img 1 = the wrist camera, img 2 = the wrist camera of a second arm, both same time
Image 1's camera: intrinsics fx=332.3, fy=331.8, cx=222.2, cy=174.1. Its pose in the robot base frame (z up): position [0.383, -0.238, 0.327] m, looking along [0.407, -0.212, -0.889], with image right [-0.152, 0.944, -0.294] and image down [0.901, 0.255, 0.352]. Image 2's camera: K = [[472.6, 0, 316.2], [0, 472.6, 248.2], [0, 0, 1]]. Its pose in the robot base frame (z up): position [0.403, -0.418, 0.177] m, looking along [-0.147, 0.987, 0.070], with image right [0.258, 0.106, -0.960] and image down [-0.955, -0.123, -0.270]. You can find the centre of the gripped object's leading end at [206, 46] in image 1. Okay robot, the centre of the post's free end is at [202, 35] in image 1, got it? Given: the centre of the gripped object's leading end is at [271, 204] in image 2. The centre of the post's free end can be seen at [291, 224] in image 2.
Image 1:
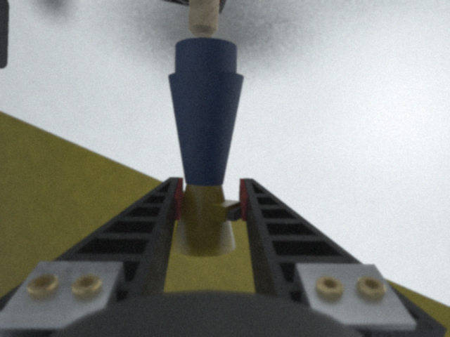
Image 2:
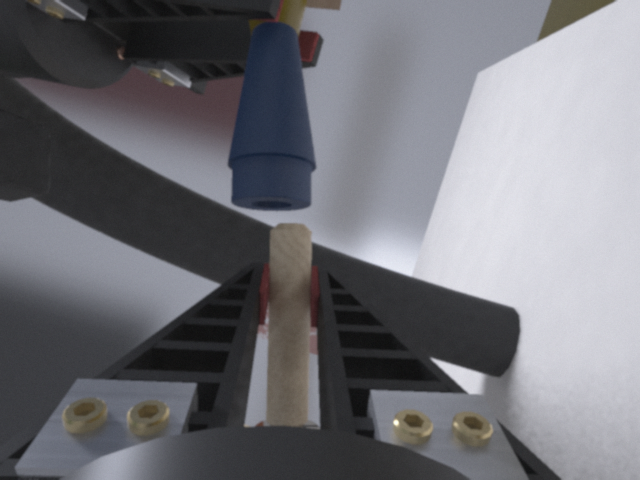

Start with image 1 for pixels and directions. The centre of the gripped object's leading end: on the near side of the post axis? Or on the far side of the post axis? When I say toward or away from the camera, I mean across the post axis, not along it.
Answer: near side

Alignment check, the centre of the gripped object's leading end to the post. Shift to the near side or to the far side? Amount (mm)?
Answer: 7.5 mm to the far side

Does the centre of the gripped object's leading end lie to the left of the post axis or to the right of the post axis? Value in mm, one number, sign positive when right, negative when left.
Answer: 1.7

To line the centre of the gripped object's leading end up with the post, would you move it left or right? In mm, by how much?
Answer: 1.7 mm left

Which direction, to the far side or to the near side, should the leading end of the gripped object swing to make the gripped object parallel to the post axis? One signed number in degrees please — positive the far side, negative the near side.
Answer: -1

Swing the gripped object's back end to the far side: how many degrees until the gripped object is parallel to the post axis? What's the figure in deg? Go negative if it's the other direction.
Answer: 1
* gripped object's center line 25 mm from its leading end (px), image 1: [205, 114]
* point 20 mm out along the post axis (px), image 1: [199, 87]
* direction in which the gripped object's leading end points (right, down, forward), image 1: [0.02, -0.99, -0.10]
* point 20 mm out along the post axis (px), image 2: [292, 153]
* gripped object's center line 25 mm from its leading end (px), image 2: [273, 120]
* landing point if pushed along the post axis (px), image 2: [271, 225]
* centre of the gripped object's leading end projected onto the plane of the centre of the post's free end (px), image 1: [207, 29]
